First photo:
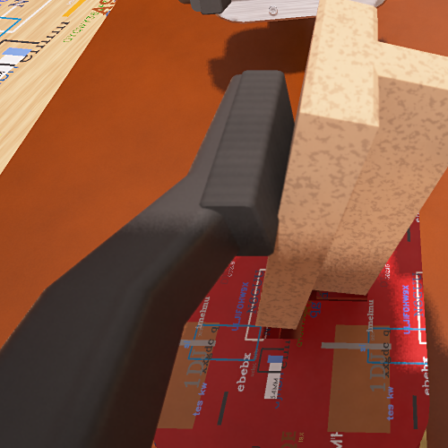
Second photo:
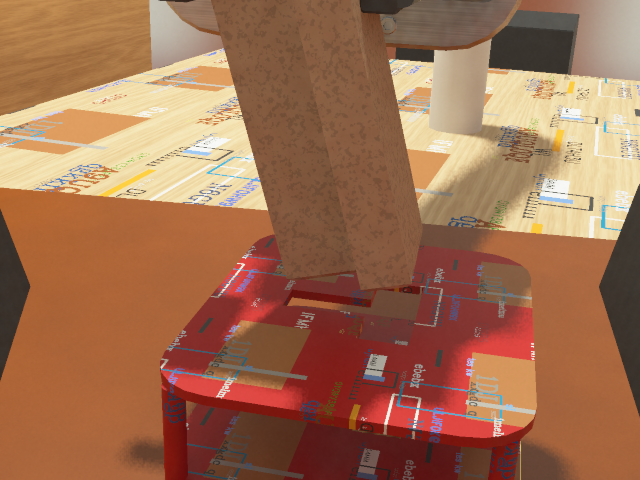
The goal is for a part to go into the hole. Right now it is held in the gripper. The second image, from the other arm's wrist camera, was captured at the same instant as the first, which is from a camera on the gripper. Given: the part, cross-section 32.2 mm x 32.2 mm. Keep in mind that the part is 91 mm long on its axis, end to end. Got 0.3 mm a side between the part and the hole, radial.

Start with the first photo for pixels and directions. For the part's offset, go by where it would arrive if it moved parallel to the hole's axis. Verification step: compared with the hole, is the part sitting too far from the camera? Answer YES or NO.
NO
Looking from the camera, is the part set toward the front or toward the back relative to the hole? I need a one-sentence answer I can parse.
It is set toward the front.
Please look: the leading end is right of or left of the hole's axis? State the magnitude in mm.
0 mm
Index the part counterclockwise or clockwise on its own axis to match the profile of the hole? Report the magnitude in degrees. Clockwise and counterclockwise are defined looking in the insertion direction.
1 degree clockwise
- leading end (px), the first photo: [316, 277]
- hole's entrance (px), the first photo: [319, 285]
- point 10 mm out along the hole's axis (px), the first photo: [316, 274]
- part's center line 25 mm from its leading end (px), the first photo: [331, 240]
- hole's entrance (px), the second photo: [351, 305]
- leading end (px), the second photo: [353, 267]
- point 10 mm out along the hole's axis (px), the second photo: [353, 268]
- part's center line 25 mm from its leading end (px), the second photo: [331, 171]
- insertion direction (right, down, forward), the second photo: [-0.04, 0.93, 0.37]
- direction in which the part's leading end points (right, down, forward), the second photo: [0.23, 0.91, 0.34]
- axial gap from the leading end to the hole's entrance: 10 mm
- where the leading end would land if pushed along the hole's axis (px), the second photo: [351, 303]
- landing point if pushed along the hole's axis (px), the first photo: [319, 288]
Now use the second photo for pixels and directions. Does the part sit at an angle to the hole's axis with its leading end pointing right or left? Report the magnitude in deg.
15 degrees right
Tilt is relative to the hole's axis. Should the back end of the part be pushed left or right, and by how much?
Right, 15°
